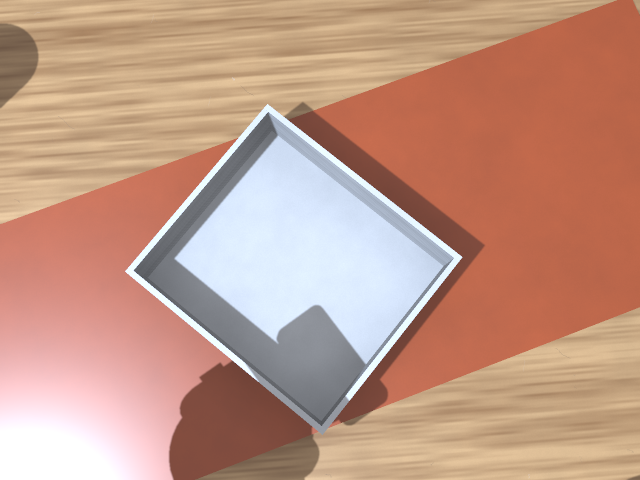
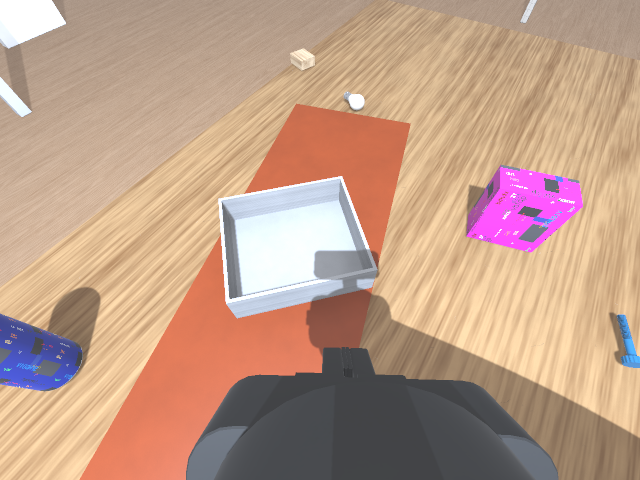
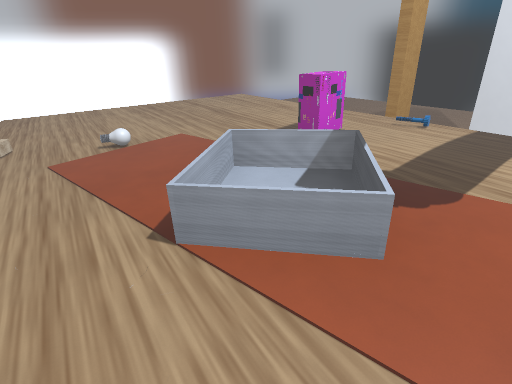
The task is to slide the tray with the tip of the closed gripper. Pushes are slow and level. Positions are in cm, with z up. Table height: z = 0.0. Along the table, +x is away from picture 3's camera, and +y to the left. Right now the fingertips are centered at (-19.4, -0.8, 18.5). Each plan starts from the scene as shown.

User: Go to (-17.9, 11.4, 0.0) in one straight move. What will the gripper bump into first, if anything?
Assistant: The tray

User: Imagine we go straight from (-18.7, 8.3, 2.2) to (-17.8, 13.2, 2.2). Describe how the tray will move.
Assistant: It slides along with almost no turn.

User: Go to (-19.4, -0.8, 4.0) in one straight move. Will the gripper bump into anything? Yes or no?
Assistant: No

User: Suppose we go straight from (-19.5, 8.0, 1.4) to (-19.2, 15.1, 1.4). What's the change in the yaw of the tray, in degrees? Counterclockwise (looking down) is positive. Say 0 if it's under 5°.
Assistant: -14

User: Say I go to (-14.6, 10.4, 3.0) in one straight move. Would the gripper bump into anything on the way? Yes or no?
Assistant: Yes

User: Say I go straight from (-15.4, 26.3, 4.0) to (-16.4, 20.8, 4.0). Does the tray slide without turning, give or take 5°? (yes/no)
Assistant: yes

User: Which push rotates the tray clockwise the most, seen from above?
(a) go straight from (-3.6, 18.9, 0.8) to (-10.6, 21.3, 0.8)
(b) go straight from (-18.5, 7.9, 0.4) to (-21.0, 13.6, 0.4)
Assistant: (b)

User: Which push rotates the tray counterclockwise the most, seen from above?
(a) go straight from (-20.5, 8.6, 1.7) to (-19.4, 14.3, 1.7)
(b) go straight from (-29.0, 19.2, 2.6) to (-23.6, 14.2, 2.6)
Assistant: (b)
